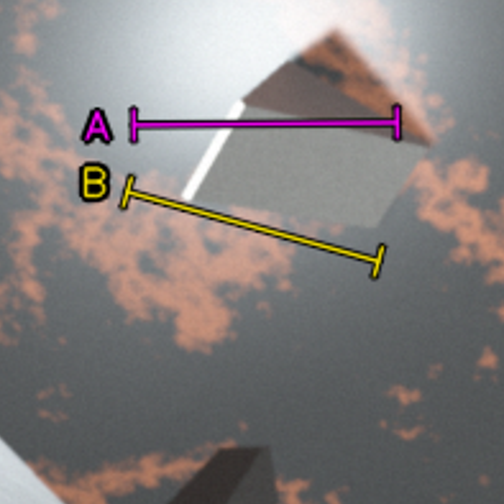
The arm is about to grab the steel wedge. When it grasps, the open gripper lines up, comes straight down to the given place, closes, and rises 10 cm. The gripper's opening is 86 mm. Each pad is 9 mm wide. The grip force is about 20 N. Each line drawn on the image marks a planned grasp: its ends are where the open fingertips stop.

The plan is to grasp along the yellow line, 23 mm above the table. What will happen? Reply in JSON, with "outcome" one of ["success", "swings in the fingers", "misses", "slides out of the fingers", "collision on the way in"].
{"outcome": "misses"}
